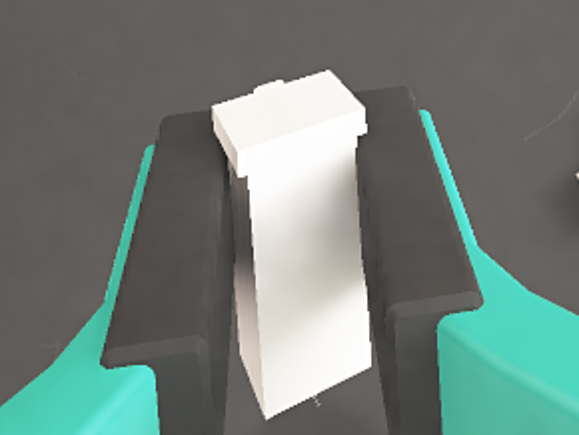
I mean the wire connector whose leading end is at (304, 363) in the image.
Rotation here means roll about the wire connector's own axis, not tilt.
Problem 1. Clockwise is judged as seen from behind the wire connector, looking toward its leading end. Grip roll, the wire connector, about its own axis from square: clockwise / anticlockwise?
Anticlockwise
